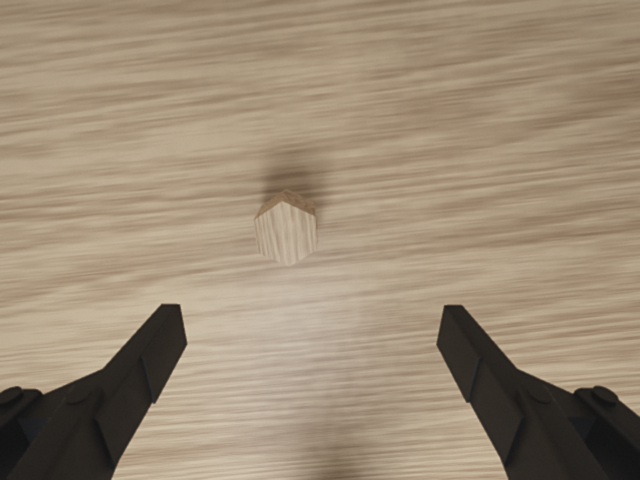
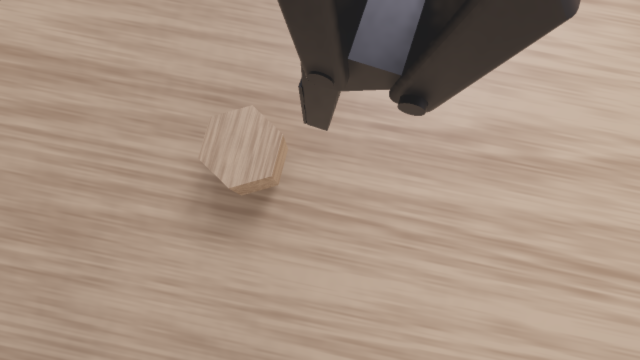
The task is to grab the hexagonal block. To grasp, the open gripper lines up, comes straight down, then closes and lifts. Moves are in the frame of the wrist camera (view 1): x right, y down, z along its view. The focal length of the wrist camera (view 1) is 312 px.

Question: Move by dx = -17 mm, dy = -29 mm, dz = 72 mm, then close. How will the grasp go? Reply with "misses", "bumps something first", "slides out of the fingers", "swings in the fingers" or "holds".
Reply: holds

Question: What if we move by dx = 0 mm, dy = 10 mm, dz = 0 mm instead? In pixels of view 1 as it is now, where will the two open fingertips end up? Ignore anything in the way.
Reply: (184, 352) and (439, 352)

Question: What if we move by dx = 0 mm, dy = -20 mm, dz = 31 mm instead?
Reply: (214, 261) and (413, 262)

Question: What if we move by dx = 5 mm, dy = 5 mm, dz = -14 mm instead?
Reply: (180, 354) and (472, 354)
